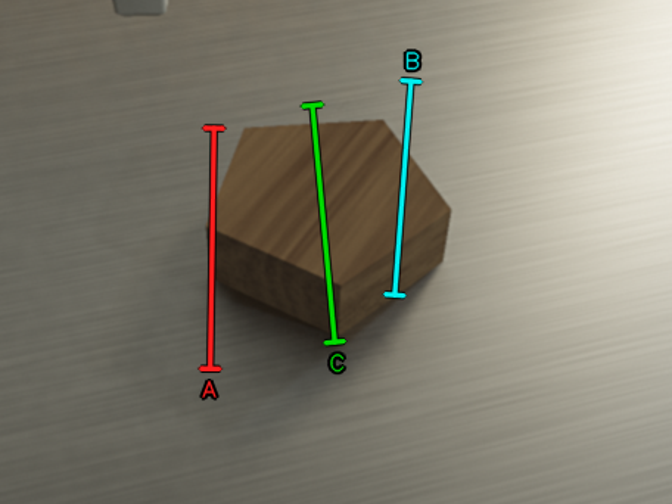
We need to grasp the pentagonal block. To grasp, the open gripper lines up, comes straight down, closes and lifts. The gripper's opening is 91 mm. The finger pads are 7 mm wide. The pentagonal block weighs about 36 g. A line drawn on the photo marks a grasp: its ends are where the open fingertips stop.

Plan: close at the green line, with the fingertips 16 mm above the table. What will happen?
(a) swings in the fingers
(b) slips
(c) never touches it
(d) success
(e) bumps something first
d
